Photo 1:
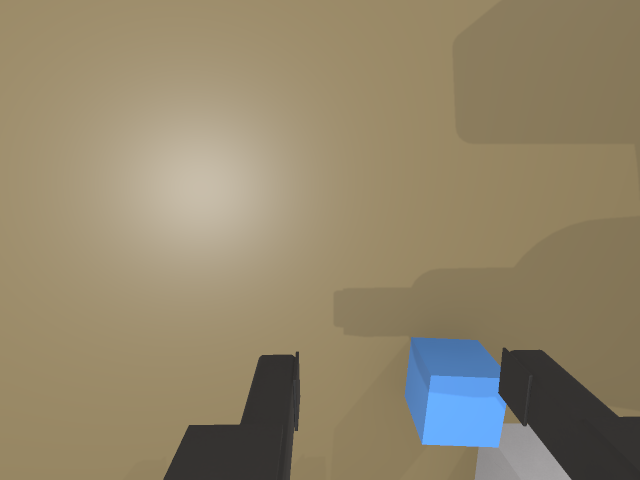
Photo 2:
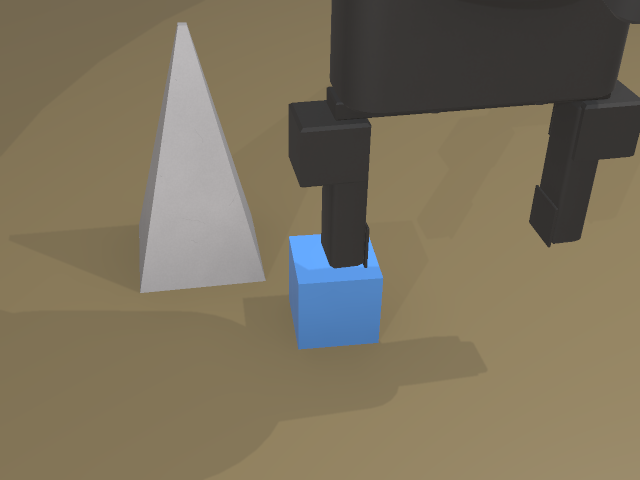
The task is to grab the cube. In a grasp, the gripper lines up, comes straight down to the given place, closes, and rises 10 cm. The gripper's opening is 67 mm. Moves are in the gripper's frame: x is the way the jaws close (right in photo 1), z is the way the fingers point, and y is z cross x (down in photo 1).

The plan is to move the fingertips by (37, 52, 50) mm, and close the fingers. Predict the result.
It's held firmly, and lifts cleanly.
